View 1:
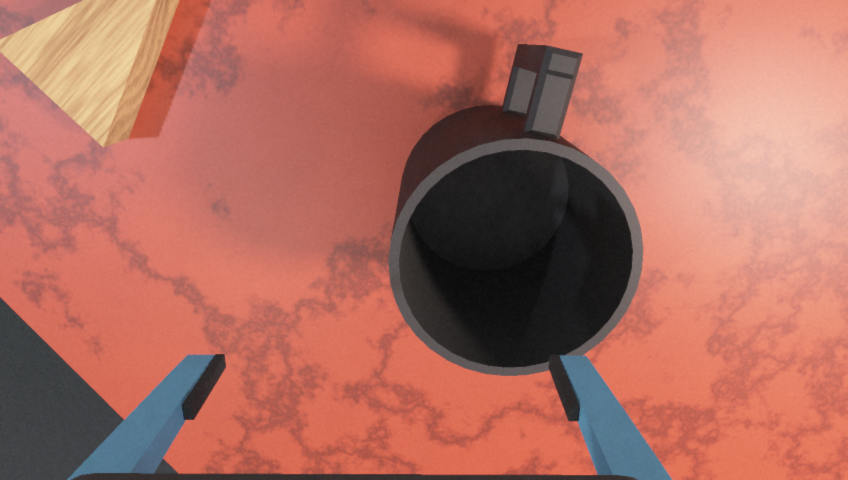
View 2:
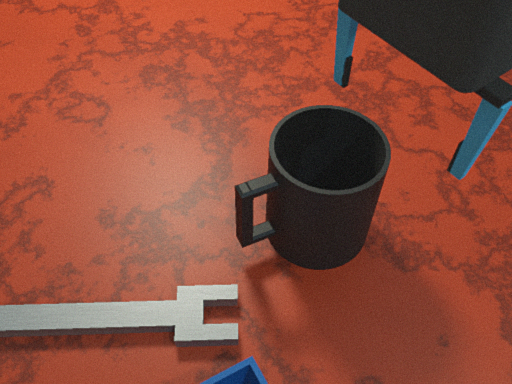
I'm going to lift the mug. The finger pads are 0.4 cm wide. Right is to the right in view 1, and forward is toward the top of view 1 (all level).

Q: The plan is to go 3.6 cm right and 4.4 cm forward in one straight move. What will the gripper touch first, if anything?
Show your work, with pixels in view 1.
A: Path of the gripper's tip: [387, 360] to [535, 195]
Height above the table: 14.5 cm to 14.5 cm
Nothing is in the way.
Answer: Nothing
